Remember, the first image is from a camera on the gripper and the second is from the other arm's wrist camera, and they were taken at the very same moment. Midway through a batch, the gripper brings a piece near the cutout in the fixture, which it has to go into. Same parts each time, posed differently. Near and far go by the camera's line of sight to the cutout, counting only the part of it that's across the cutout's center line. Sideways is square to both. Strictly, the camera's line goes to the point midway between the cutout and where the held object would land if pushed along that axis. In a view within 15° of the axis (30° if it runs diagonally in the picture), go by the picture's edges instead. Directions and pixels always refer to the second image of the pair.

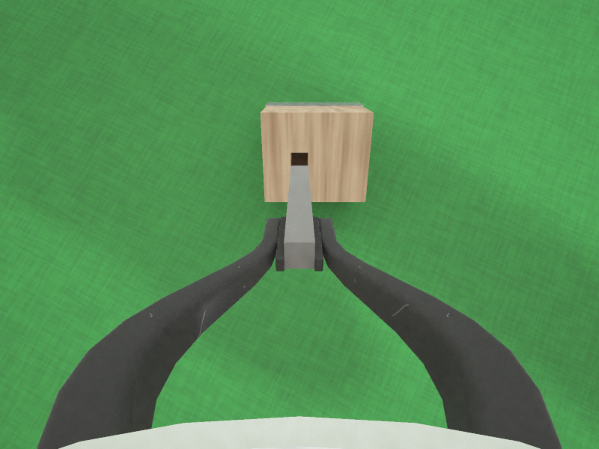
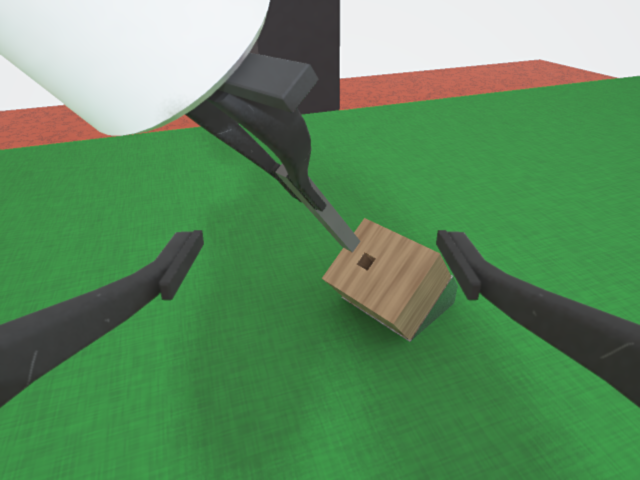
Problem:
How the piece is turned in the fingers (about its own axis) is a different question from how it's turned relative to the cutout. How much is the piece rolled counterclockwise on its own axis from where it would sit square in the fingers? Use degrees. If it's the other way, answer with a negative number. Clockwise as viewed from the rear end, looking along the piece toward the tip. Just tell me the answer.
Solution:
0

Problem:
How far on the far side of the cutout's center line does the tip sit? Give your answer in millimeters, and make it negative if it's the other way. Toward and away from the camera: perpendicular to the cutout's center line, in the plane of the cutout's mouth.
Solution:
0

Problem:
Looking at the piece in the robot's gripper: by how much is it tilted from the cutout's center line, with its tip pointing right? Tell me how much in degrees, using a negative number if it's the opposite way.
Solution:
0

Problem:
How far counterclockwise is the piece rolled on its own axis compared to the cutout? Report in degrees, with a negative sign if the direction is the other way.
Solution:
0

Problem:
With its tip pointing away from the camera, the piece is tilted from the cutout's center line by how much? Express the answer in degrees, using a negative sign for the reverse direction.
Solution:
0
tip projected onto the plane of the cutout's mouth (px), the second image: (366, 261)
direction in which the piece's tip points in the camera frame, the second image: [0.44, 0.45, 0.78]

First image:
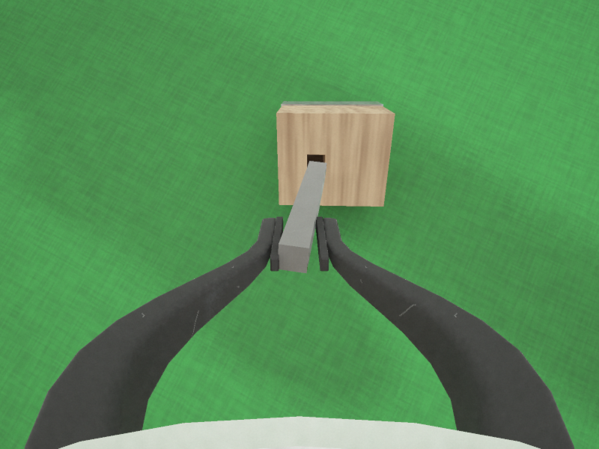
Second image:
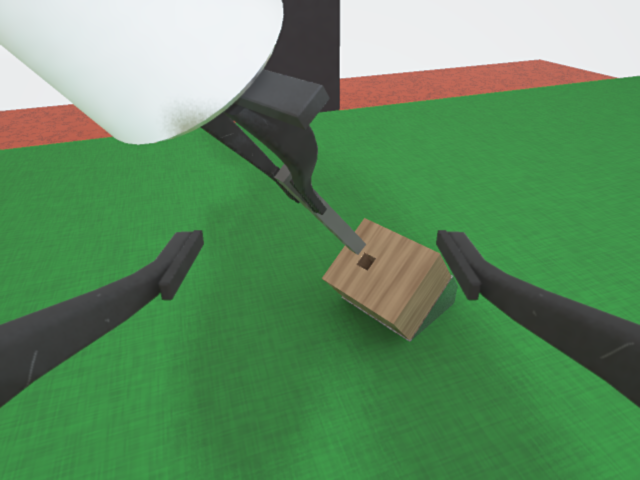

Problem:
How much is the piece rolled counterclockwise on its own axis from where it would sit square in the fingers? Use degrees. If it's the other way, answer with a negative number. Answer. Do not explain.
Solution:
-4

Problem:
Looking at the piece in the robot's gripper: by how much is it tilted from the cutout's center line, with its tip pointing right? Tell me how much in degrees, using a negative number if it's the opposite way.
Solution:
3

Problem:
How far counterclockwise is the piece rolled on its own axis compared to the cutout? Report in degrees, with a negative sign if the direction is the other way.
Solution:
-5

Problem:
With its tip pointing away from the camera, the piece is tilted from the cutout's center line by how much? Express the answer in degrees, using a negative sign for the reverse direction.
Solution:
-5
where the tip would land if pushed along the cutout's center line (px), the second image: (368, 259)
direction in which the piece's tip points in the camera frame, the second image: [0.52, 0.46, 0.72]

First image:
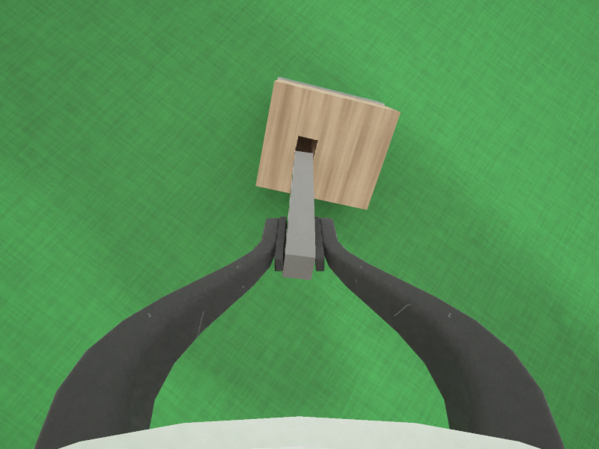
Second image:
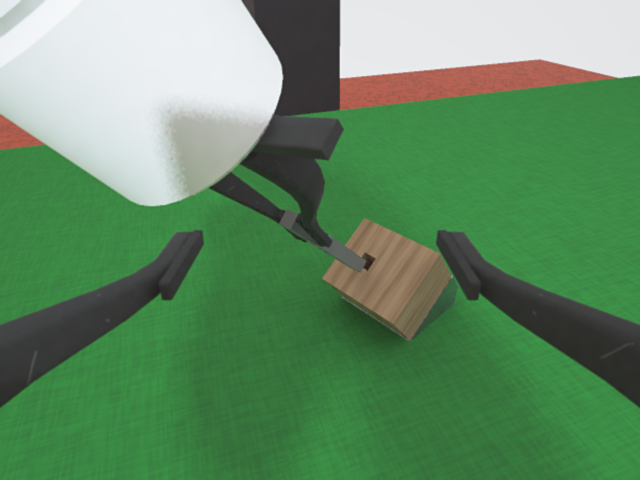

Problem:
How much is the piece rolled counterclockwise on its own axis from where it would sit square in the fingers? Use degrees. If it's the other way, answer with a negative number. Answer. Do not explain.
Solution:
-8

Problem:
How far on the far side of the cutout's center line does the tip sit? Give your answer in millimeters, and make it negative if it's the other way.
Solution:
-1

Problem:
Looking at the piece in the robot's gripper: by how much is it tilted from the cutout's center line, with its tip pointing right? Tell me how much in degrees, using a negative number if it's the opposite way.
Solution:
8

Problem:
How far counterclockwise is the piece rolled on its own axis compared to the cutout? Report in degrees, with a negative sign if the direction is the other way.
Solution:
5

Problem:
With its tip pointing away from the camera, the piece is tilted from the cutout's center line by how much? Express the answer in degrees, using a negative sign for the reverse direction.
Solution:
3
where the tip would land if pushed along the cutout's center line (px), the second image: (361, 267)
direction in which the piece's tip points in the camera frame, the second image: [0.51, 0.33, 0.80]

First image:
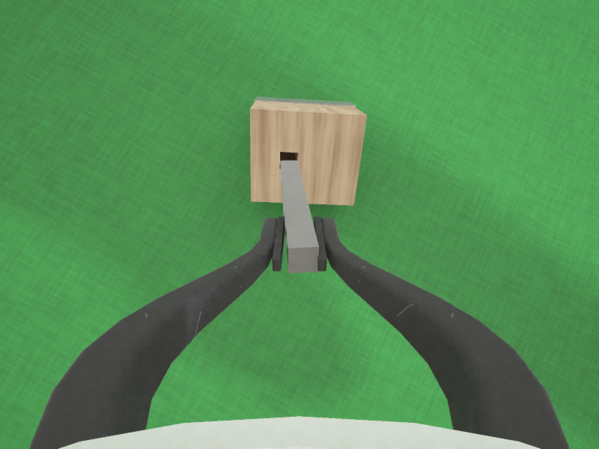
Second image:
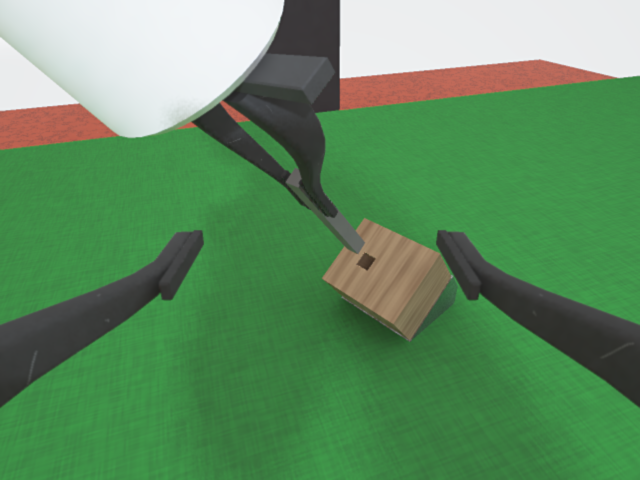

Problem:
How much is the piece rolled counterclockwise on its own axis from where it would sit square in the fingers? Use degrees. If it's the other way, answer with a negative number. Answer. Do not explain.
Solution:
0

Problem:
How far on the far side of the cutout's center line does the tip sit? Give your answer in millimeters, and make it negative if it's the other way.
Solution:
1

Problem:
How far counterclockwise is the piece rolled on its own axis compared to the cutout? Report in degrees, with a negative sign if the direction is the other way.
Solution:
3

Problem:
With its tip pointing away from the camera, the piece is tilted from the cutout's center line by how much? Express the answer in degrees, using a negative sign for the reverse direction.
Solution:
3
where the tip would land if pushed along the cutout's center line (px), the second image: (367, 259)
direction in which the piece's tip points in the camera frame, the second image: [0.42, 0.42, 0.81]

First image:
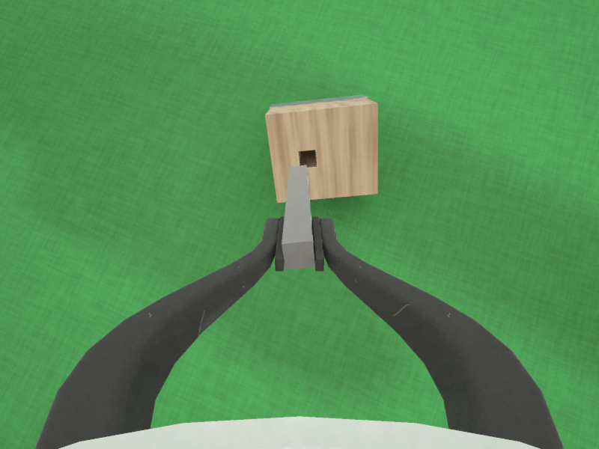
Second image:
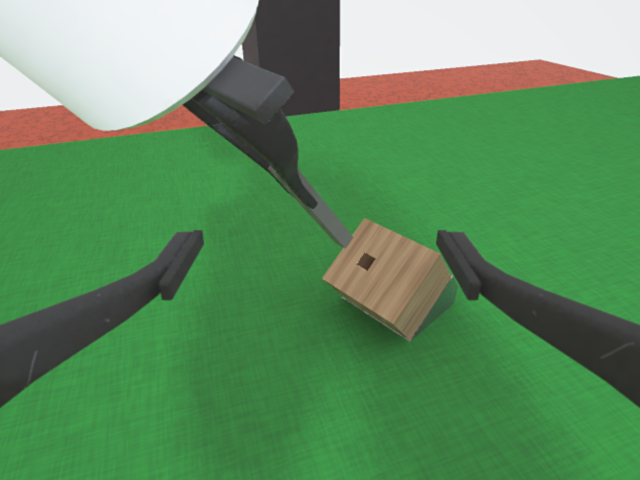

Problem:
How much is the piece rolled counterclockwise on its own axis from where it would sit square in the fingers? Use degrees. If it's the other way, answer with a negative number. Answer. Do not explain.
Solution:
6

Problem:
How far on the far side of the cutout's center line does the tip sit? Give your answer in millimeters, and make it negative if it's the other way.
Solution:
5

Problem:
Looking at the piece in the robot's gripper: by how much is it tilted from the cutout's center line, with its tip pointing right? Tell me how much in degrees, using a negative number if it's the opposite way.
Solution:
0

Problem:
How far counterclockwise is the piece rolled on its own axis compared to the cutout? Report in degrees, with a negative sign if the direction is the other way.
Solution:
1

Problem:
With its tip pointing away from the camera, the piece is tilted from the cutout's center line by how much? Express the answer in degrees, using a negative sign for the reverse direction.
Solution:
0
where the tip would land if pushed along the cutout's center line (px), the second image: (360, 258)
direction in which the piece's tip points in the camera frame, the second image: [0.43, 0.45, 0.78]
